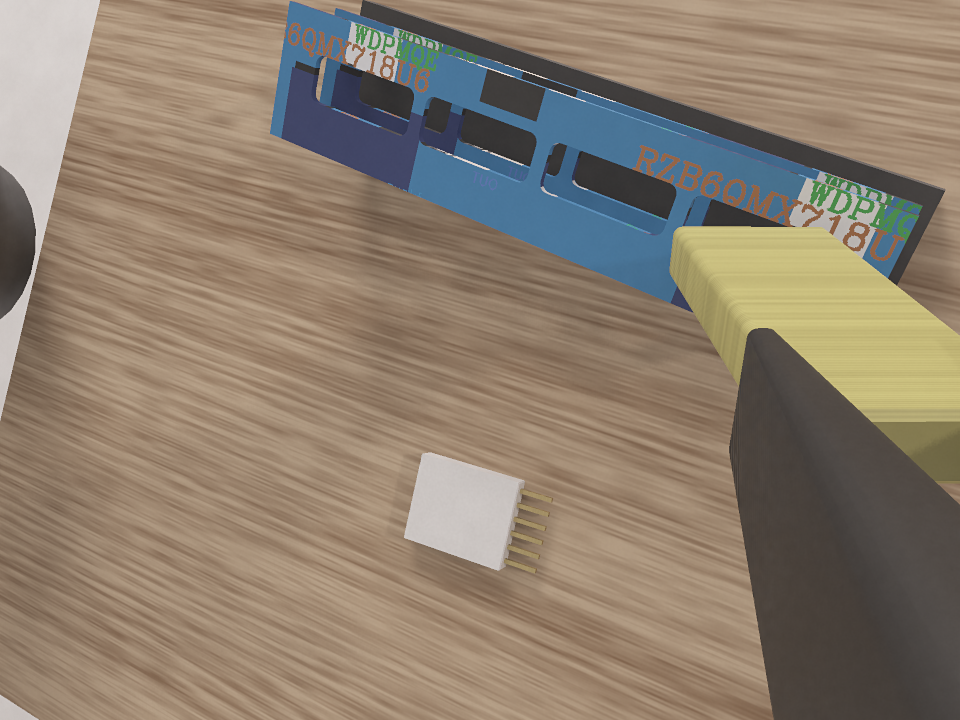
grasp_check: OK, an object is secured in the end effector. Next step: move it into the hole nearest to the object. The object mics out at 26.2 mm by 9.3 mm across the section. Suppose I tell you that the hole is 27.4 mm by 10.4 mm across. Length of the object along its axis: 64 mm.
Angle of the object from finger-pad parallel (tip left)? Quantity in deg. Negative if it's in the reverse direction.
0

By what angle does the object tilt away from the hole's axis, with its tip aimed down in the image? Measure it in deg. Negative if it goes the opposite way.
-9

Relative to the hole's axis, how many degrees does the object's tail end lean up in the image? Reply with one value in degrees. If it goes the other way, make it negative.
-9

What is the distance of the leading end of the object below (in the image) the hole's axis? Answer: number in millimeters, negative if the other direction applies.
-0.3

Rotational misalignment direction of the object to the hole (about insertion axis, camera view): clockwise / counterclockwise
counterclockwise

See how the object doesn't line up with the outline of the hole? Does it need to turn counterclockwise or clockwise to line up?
clockwise

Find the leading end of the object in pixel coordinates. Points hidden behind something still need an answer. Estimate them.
(745, 250)

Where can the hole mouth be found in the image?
(754, 245)

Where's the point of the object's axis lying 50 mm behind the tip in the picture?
(869, 387)

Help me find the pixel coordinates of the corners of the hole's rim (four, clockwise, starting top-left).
(695, 192), (841, 246), (816, 300), (675, 244)

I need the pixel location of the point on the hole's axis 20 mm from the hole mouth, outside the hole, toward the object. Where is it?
(729, 262)

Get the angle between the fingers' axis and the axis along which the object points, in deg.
0 degrees

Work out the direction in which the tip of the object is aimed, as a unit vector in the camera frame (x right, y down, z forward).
[-0.01, -0.44, 0.90]

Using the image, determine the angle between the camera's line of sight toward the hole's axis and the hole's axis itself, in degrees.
14 degrees

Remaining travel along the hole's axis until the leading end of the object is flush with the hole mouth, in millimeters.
Hard to tell when looking along the axis: probably 0 to 16 mm. A side view would help.

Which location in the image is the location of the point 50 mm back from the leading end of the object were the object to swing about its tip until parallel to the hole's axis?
(657, 310)

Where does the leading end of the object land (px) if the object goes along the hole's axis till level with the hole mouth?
(755, 244)
